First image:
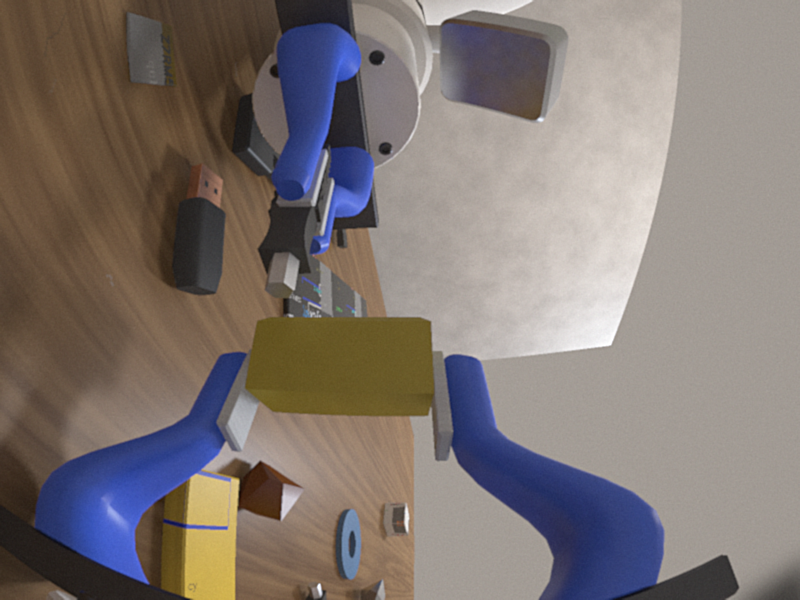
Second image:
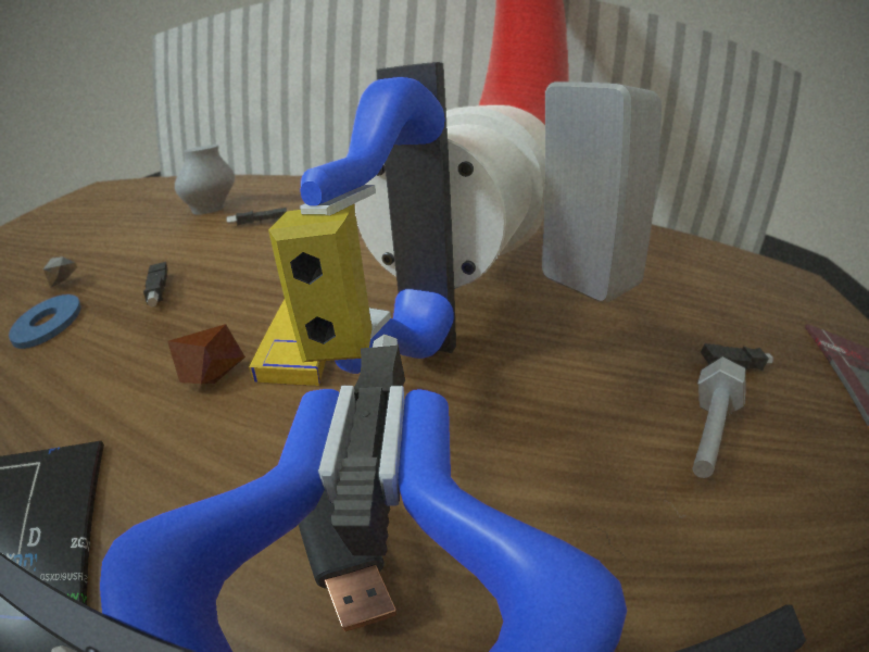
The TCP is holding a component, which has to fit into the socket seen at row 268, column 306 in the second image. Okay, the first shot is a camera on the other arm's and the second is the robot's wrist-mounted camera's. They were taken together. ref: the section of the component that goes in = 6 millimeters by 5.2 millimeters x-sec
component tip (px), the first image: (279, 290)
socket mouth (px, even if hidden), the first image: (386, 333)
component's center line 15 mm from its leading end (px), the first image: (290, 232)
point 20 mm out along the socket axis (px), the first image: (387, 258)
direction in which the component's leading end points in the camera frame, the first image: [0.04, 0.82, -0.57]
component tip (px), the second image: (386, 344)
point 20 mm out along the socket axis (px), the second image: (279, 317)
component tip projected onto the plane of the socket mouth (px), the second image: (386, 341)
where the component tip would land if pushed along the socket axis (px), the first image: (277, 297)
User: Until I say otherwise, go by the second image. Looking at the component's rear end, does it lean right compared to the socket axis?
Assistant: no
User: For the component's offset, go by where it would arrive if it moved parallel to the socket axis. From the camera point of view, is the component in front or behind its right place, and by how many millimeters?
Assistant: Behind, 12 mm
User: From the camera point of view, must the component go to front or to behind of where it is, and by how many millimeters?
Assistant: To front, 12 mm
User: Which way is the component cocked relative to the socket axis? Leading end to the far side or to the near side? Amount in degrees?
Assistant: near side, 3°
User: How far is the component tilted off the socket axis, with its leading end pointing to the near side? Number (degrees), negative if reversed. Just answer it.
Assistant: 3
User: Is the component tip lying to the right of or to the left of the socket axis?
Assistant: right
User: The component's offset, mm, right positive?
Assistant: 21 mm
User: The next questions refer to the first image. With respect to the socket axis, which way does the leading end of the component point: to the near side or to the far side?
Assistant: near side
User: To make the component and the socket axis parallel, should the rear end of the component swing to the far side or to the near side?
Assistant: near side
